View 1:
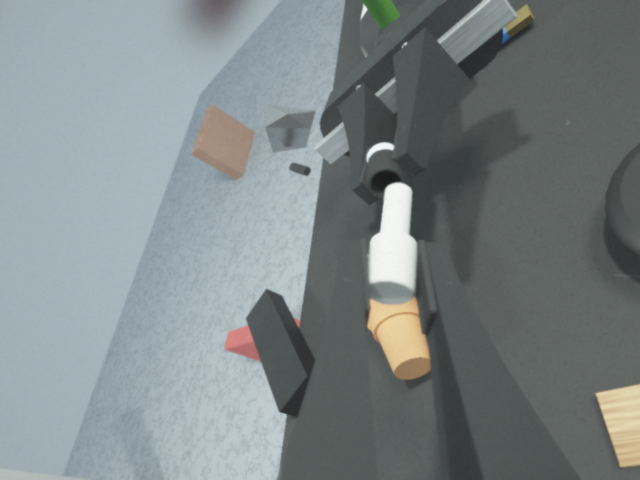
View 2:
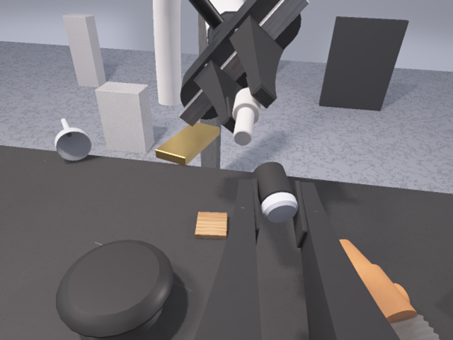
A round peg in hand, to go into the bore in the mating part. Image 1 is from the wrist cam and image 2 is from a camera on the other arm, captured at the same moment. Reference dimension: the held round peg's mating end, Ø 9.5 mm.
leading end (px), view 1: x=398, y=191
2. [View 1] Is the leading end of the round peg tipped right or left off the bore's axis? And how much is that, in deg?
right, 8.8°
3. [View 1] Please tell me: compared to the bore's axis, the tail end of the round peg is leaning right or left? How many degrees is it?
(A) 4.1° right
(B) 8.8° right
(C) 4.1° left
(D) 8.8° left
D
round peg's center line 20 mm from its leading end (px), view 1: x=394, y=235
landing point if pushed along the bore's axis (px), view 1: x=395, y=164
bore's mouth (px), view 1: x=385, y=184
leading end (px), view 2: x=242, y=138
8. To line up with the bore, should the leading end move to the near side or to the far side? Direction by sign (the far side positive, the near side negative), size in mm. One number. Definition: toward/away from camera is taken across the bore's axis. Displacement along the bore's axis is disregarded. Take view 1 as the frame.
8.4
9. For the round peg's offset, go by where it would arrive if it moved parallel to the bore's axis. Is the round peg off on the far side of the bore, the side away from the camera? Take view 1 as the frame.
No
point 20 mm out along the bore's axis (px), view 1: x=388, y=211
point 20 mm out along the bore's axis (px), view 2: x=258, y=144
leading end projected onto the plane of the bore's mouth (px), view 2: x=250, y=168
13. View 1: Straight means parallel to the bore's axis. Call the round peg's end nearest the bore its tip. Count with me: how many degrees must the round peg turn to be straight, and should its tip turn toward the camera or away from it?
14.9 degrees, away from the camera.
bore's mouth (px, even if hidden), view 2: x=268, y=172
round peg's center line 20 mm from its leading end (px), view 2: x=245, y=118
